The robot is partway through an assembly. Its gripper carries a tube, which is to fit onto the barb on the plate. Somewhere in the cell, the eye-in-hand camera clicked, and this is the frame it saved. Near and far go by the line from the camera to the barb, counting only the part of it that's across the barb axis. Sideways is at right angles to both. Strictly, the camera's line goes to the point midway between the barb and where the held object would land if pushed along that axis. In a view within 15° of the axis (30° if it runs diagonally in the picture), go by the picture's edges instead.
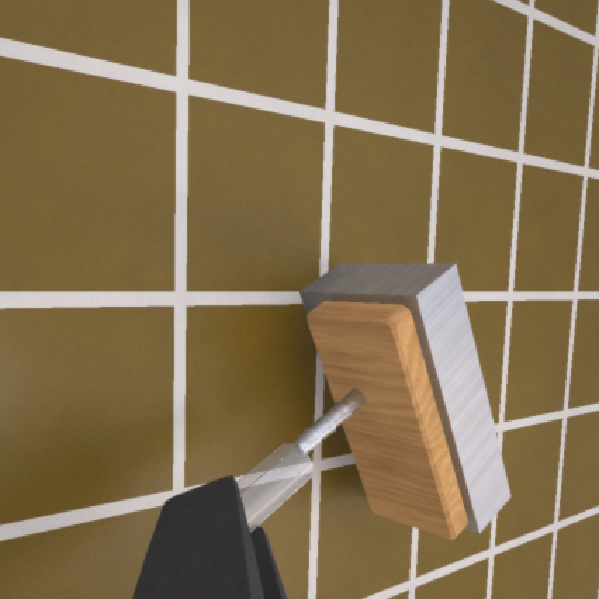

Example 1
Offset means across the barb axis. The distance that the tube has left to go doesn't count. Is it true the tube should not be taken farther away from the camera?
No

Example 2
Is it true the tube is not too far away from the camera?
Yes

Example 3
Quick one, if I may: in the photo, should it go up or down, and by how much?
Up, 2 mm

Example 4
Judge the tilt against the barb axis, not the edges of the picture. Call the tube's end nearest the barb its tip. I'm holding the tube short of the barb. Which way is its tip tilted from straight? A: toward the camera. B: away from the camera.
B

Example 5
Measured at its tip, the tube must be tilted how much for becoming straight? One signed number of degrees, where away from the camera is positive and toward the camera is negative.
-11°

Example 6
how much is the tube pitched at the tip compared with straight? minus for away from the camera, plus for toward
-11°
